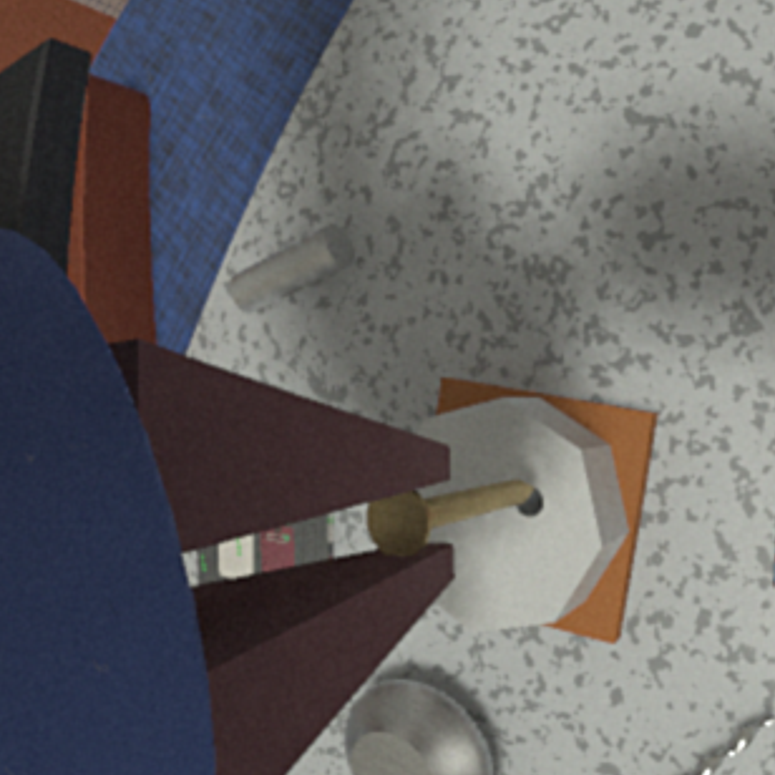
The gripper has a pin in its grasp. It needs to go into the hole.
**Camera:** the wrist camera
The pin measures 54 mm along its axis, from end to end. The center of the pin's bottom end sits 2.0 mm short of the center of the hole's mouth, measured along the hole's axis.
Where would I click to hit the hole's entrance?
(529, 501)
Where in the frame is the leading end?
(532, 487)
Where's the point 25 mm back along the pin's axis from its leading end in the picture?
(479, 500)
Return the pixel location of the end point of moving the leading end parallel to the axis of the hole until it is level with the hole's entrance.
(536, 486)
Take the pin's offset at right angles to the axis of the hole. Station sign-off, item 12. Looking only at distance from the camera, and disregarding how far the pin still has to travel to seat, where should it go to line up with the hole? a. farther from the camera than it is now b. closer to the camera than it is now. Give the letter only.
a
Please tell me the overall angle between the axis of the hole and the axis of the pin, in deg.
0.0
